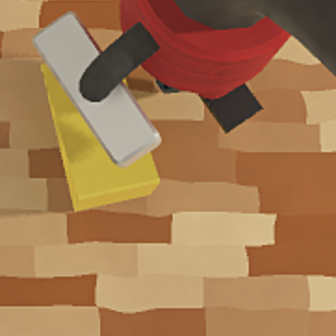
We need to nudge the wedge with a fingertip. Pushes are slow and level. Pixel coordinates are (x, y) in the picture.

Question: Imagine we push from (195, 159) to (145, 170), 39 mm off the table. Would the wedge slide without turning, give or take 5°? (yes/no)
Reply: no

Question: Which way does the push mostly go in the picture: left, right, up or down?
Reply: left
